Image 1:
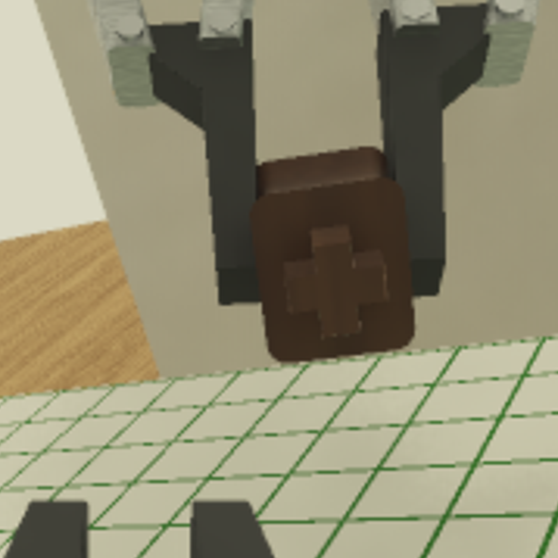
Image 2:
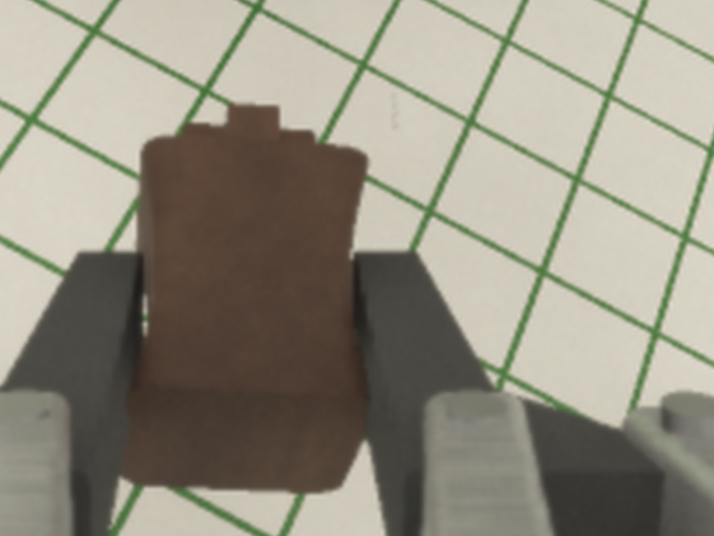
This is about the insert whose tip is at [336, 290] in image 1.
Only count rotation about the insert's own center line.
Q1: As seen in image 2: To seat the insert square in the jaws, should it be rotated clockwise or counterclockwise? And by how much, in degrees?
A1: 5.6° counterclockwise
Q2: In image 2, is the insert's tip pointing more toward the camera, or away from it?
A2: Away
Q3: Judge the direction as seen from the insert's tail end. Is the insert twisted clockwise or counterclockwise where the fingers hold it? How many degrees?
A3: 5.6° clockwise
